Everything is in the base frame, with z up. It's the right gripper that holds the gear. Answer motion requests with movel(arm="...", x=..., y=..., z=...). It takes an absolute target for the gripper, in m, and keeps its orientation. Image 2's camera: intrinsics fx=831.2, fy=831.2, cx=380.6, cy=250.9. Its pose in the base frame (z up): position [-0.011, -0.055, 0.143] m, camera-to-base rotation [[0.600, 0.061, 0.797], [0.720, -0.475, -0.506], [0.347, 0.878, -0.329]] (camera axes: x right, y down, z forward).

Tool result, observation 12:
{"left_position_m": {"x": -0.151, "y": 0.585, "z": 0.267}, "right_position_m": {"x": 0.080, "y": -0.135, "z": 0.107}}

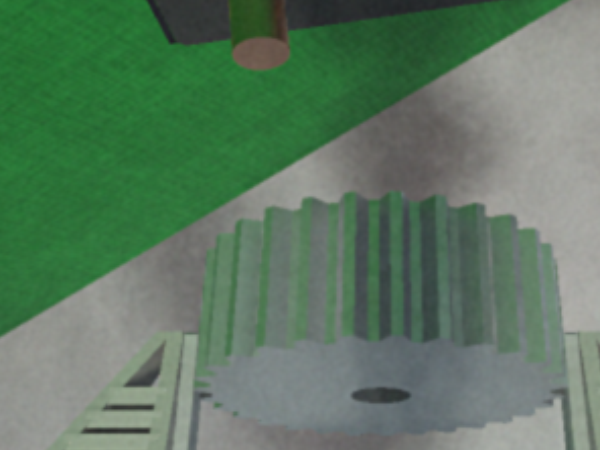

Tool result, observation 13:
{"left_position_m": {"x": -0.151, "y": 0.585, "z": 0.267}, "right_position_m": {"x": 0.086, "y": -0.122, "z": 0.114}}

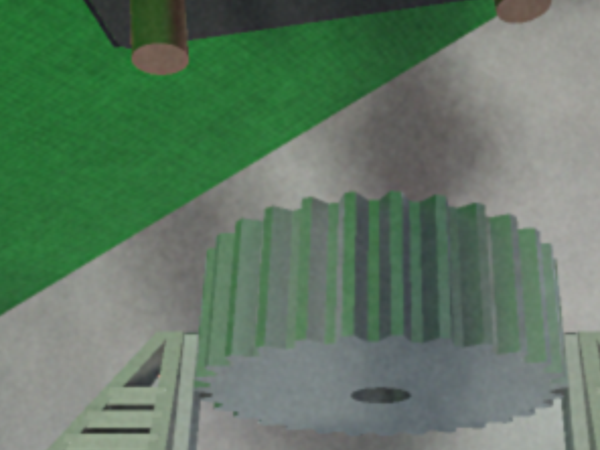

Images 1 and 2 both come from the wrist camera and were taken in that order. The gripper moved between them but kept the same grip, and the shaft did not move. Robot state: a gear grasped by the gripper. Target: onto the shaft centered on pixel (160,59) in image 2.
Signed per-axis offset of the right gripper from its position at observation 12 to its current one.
{"x": 0.006, "y": 0.013, "z": 0.007}

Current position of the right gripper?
{"x": 0.086, "y": -0.122, "z": 0.114}

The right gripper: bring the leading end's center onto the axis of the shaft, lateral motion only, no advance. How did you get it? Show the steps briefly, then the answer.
Now at {"x": 0.086, "y": -0.122, "z": 0.114}
Move by {"x": -0.026, "y": -0.015, "z": -0.006}
x: 0.086 - 0.026 = 0.060
y: -0.122 - 0.015 = -0.137
z: 0.114 - 0.006 = 0.108
Answer: movel(arm="right", x=0.060, y=-0.137, z=0.108)

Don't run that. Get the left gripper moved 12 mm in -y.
movel(arm="left", x=-0.151, y=0.573, z=0.267)
